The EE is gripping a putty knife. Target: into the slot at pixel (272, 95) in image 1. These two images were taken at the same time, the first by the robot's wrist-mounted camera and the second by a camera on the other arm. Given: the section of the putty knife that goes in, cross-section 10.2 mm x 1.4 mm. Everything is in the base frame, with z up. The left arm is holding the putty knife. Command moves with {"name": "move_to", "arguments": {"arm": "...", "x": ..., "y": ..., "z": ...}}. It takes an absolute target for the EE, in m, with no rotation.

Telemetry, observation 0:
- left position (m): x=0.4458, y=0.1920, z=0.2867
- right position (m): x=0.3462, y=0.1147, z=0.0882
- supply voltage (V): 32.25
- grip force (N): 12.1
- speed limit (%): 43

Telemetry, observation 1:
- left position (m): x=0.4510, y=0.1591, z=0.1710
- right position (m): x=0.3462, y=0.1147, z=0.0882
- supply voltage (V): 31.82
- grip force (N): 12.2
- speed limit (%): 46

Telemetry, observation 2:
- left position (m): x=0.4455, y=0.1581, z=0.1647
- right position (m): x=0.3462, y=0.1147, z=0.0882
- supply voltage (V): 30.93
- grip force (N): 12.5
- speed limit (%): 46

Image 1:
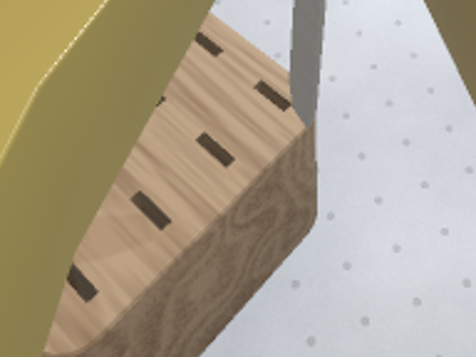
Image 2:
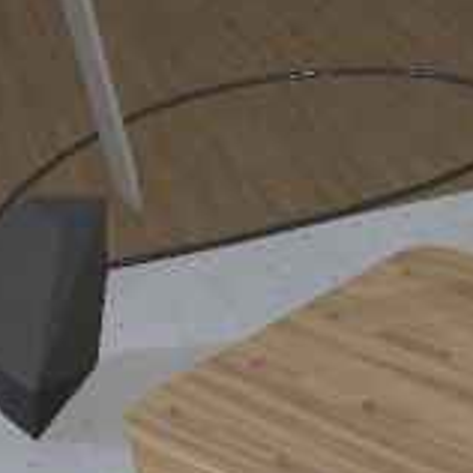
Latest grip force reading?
12.5 N
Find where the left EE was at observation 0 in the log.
x=0.4458, y=0.1920, z=0.2867
